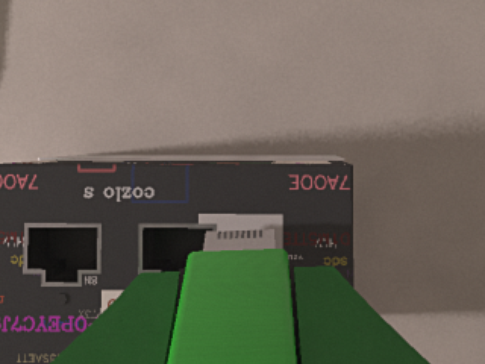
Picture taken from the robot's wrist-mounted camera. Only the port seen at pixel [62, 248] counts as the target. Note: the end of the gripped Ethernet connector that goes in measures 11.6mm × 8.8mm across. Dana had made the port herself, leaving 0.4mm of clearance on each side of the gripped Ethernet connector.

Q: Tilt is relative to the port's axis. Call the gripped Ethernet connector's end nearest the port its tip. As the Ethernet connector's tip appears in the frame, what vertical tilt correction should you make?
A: Tip tilted down
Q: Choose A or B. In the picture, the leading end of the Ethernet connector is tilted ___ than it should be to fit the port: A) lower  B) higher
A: B
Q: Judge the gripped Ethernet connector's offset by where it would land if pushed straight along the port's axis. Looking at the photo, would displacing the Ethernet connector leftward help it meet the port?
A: Yes
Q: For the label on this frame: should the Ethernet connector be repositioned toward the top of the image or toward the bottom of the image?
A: Bottom
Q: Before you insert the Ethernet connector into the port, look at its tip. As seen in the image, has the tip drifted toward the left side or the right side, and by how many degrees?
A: The left side, 2 degrees
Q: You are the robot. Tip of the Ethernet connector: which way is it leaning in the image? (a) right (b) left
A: b
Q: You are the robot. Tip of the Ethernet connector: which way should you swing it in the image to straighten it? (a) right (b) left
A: a
